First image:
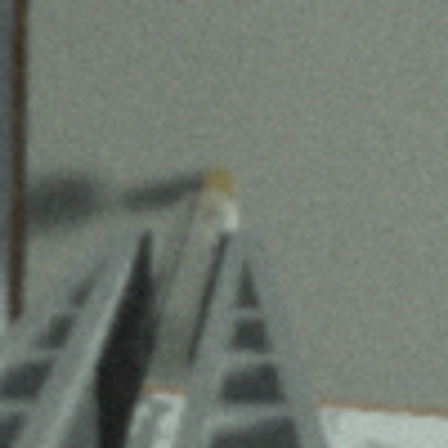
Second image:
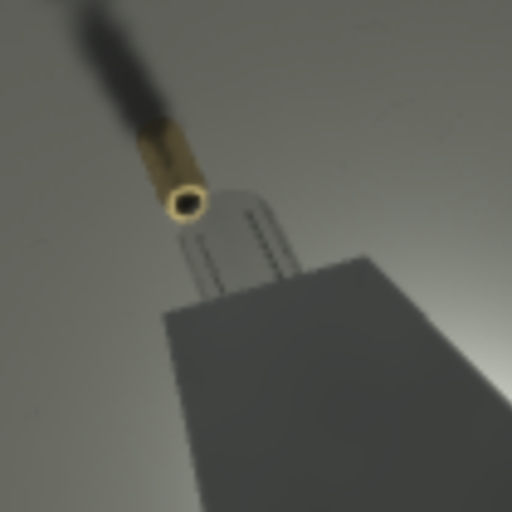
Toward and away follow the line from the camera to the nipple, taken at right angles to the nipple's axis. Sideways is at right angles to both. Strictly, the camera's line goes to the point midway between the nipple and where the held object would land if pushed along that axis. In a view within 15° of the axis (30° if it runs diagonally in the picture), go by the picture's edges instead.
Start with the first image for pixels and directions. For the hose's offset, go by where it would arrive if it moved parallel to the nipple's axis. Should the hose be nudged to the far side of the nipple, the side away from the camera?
Yes
